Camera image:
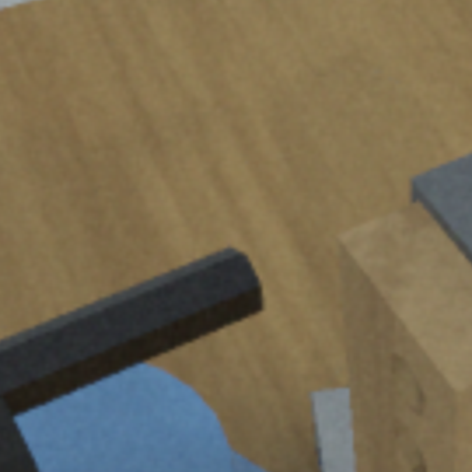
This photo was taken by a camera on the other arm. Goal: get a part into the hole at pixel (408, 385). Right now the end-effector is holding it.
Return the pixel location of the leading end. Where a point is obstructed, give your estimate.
(250, 277)
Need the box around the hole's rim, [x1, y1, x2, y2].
[391, 351, 425, 418]
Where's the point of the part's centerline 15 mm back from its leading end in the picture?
(125, 329)
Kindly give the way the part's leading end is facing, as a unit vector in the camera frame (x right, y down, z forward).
[0.85, -0.41, 0.32]
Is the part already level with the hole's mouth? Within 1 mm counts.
no
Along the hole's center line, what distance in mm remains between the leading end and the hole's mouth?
11.4 mm
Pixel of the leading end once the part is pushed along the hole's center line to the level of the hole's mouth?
(340, 239)
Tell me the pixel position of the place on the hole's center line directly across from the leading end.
(320, 426)
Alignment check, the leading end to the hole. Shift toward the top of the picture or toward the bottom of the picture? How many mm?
18.3 mm down
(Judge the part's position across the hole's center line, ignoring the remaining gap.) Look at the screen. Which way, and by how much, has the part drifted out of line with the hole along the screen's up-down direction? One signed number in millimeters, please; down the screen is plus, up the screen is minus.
-18.3 mm
